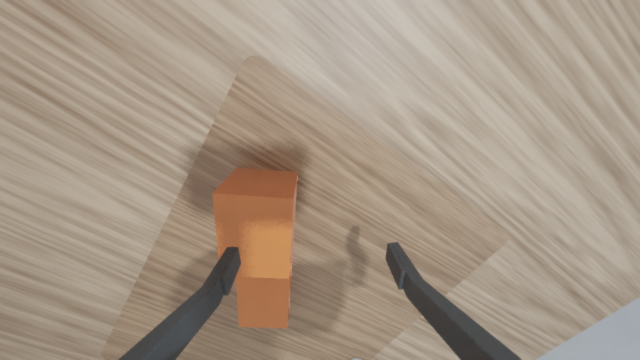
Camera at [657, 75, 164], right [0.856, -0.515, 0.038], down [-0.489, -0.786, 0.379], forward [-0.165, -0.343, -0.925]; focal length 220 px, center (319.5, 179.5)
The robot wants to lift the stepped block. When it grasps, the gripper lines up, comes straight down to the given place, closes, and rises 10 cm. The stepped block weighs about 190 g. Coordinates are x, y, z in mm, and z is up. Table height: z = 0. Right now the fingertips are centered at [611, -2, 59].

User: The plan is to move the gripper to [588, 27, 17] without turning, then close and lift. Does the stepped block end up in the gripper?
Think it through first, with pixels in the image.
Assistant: Open fingertips: [206, 202] and [324, 200]
Their height above the table: 17 mm
Way in: clear.
The fingers overlap it by 29 mm from their tips.
Width at the pads: 48 mm
Once gripped, the pads press on it about 5° from head-on.
Weight: about 190 g
Center of mass: [263, 246], 41 mm horizontally from the middle of where it's gripped
The pads can hold that.
Answer: Yes
